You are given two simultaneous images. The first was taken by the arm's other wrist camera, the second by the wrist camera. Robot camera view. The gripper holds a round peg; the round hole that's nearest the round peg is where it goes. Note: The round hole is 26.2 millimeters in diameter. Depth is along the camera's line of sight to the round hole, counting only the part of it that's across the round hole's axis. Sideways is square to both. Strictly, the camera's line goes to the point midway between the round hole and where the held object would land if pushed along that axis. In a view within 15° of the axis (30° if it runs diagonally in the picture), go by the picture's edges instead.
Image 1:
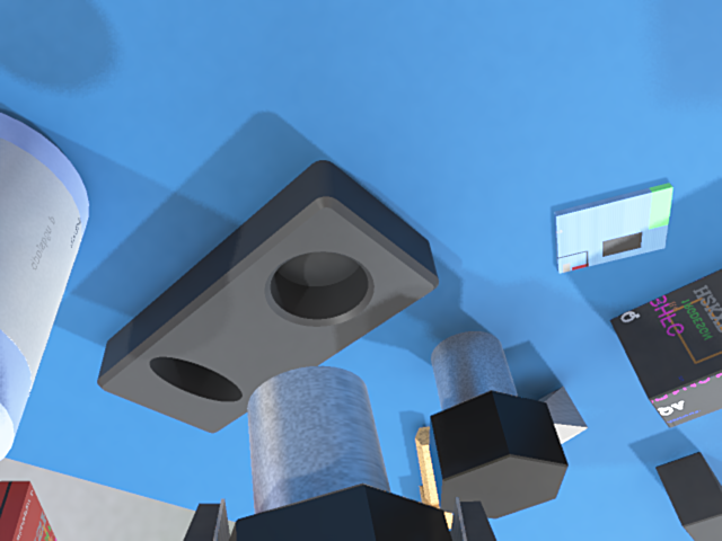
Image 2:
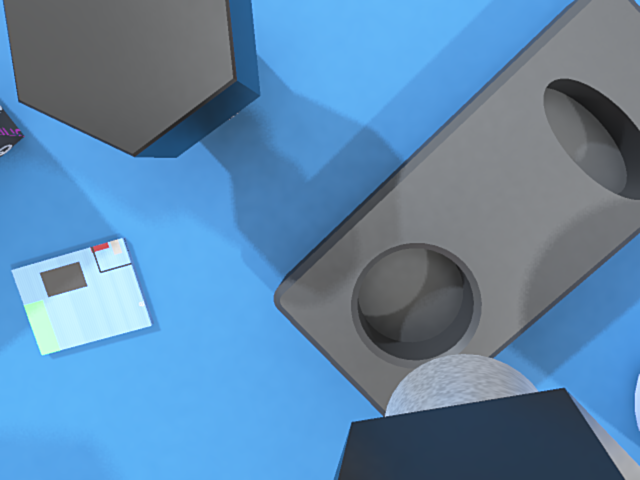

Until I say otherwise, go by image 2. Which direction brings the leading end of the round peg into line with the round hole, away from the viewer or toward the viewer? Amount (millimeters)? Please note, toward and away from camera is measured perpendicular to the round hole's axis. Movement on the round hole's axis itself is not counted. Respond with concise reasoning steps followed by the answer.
Image 2: tip at (466, 432), round hole at (415, 306)
Image 1: tip at (308, 403), round hole at (319, 291)
Let g be the gap along the axis, d the offset away from image 2's camera, and s the offset to the right in image 2
s ≈ 0.3 mm
In image 2 it looks 20.6 mm out along the axis: 0.28 g + 0.96 d = 20.6
In image 1 it looks 23.1 mm out along the axis: 0.73 g - 0.64 d + 0.24 s = 23.1
Solving: g = 40.1 mm, d = 9.8 mm
Answer: 9.8 mm toward
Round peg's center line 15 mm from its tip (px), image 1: (318, 468)
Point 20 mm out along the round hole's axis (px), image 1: (323, 351)
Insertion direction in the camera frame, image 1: [-0.09, -0.71, 0.70]
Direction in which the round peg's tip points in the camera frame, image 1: [-0.19, -0.70, 0.69]
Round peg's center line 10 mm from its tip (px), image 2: (473, 468)
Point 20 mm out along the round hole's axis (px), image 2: (426, 334)
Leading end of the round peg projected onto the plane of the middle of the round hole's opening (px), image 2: (432, 346)
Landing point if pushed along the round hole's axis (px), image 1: (303, 267)
